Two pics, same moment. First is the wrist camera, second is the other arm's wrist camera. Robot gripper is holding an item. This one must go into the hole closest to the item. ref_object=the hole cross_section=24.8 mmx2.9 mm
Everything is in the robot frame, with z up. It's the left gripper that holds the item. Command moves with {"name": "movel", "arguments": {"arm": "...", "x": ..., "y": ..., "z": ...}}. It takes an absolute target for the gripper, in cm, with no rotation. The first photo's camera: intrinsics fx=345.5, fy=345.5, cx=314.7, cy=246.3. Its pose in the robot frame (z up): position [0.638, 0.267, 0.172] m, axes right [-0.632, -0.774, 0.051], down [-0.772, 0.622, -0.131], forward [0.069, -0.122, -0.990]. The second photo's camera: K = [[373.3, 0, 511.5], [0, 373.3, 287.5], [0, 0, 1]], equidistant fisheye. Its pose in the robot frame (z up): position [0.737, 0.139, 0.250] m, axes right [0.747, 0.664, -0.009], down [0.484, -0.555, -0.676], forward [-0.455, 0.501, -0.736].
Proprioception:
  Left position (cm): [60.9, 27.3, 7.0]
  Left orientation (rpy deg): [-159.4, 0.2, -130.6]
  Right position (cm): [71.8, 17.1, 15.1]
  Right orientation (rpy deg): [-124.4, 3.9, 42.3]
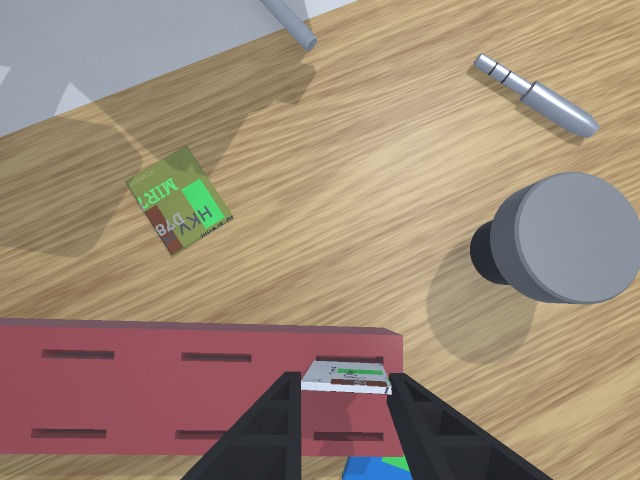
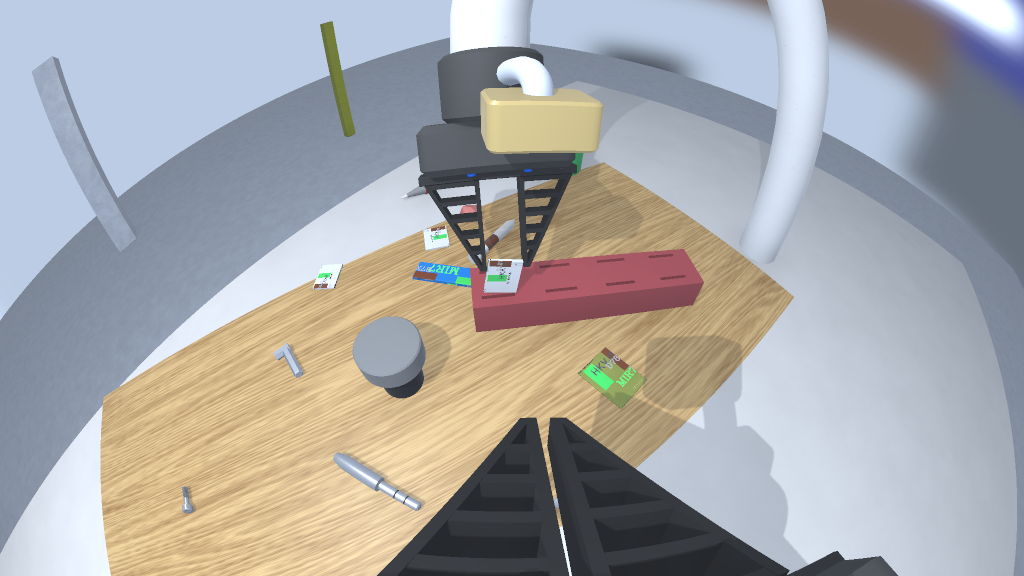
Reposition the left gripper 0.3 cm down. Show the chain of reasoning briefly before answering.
Now at [60.9, 27.3, 7.0]
Move by [0.0, 0.0, -0.3]
x: 60.9 + 0.0 = 60.9
y: 27.3 + 0.0 = 27.3
z: 7.0 - 0.3 = 6.7
Final answer: {"name": "movel", "arguments": {"arm": "left", "x": 60.9, "y": 27.3, "z": 6.7}}
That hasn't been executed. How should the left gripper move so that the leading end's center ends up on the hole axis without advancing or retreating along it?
{"name": "movel", "arguments": {"arm": "left", "x": 60.9, "y": 27.1, "z": 7.0}}
